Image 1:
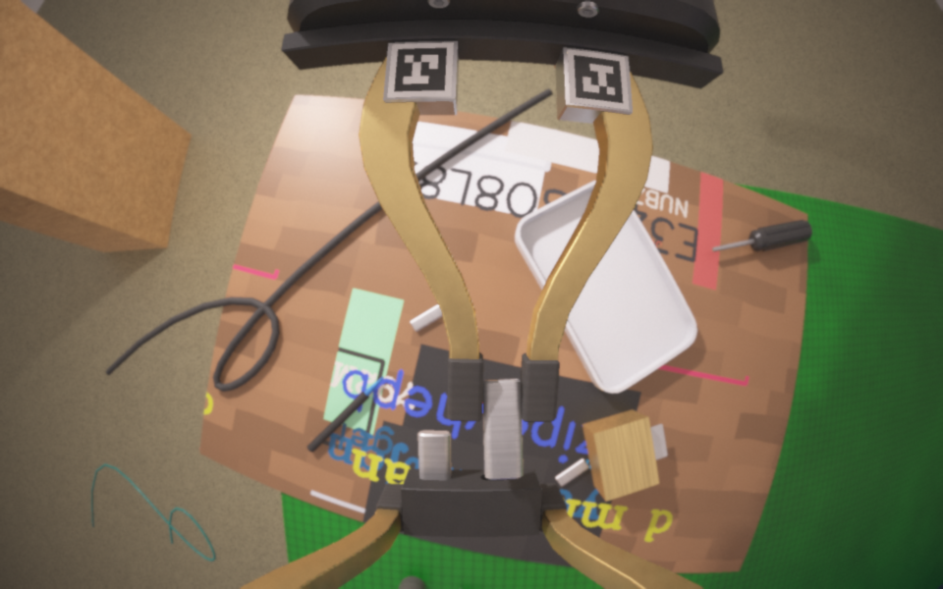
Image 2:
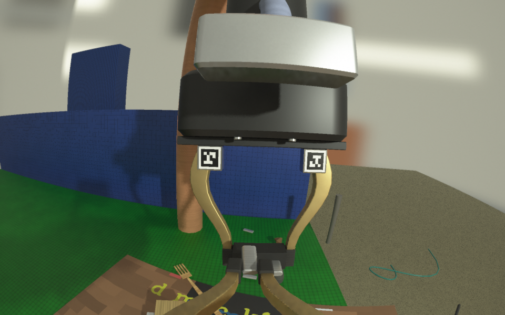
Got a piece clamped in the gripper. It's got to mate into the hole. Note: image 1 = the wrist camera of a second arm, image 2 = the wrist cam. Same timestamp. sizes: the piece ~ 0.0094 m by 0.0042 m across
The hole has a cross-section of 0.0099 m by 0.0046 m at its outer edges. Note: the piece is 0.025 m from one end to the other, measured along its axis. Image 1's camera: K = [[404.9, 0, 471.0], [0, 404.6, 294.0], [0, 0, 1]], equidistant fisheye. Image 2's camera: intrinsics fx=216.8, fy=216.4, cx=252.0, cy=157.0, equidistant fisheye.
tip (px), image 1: (504, 477)
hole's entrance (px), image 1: (497, 477)
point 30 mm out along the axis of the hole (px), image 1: (498, 379)
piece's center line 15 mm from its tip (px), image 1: (502, 419)
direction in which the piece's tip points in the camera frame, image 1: [0.04, 0.99, -0.14]
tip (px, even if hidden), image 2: (248, 247)
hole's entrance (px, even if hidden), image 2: (248, 262)
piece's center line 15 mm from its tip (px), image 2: (249, 262)
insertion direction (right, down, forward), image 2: [-0.02, -0.10, 1.00]
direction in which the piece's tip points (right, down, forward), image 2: [-0.05, -0.23, 0.97]
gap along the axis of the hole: 8 mm
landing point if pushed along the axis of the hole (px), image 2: (248, 241)
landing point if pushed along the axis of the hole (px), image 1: (503, 505)
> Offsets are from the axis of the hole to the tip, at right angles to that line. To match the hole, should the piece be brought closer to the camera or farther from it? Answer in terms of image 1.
Farther
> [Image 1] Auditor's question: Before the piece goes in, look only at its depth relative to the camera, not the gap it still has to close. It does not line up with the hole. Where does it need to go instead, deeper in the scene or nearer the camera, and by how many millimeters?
Deeper in the scene, 18 mm
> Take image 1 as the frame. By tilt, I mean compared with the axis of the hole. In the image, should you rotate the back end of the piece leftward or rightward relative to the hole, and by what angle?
Rightward, 2.6°
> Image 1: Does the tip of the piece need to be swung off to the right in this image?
No.
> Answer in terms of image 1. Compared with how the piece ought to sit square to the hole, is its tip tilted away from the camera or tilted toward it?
Toward it
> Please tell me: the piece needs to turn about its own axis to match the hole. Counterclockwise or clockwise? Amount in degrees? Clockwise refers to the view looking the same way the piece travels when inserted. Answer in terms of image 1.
1.3° counterclockwise
